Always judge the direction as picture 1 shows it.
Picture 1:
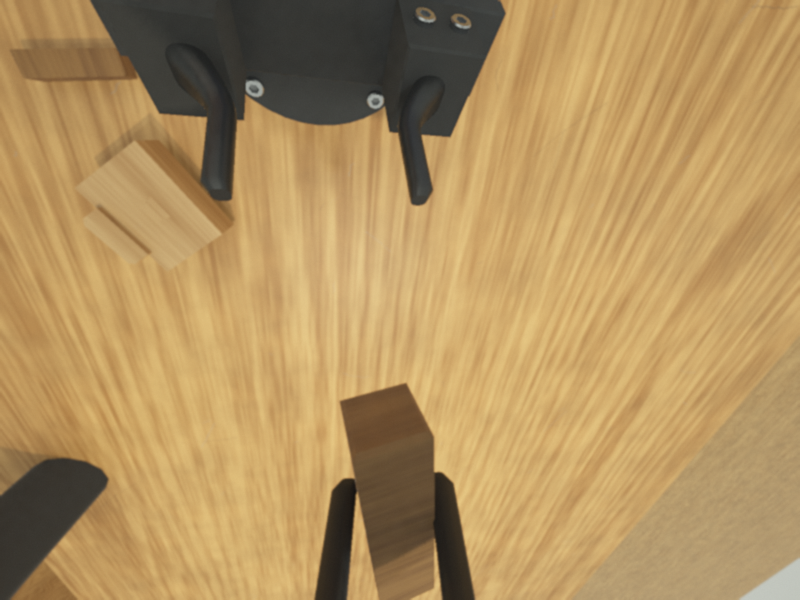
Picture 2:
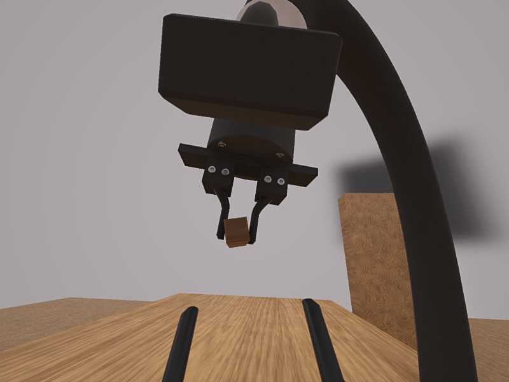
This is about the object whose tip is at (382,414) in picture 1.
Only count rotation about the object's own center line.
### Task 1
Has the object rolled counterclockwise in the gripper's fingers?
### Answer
Yes
